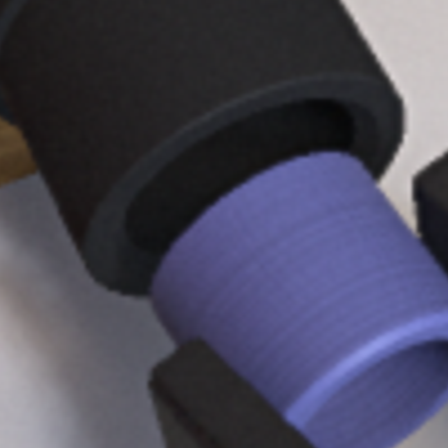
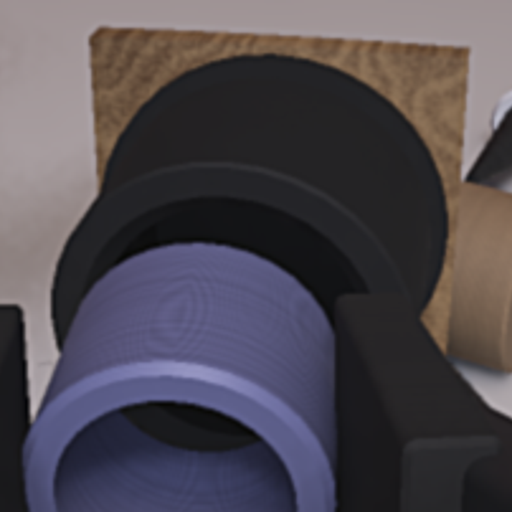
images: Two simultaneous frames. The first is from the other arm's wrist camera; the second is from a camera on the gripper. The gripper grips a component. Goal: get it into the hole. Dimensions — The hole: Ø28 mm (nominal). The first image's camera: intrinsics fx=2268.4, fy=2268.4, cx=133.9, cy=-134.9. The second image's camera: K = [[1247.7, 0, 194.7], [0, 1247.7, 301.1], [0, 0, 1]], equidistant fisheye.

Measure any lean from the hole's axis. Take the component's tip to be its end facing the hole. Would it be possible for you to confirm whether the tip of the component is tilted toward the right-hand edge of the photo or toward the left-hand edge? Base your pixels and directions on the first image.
It is tilted toward the left-hand edge.
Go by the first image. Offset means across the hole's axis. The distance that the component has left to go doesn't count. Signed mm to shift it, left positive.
-1.5 mm
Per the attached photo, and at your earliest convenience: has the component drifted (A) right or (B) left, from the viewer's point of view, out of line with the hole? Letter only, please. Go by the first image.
B
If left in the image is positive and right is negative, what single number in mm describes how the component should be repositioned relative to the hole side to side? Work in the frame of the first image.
-1.5 mm
